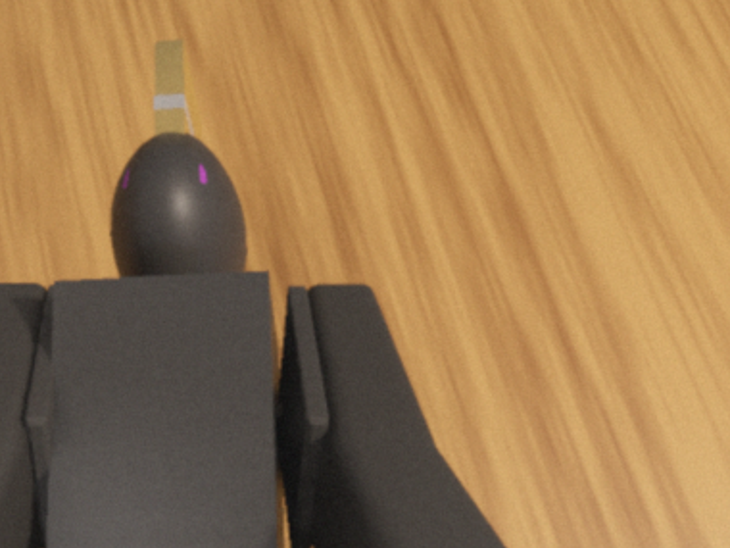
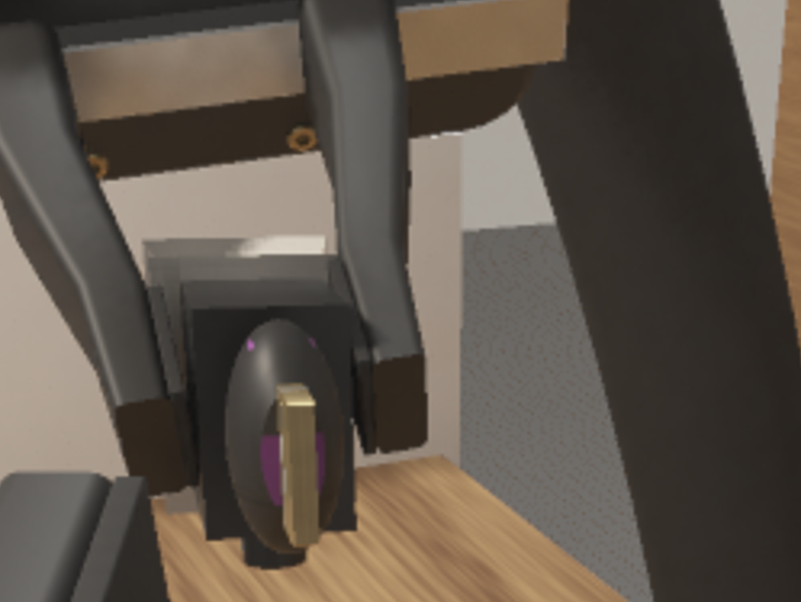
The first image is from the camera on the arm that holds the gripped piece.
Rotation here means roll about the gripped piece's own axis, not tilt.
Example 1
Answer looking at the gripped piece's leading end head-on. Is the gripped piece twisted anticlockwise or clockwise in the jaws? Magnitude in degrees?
Clockwise, 8°
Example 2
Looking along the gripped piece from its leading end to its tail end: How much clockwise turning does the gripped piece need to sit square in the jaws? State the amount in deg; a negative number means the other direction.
-8
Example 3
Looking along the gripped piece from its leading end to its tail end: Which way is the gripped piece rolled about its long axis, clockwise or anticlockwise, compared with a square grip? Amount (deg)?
Clockwise, 8°
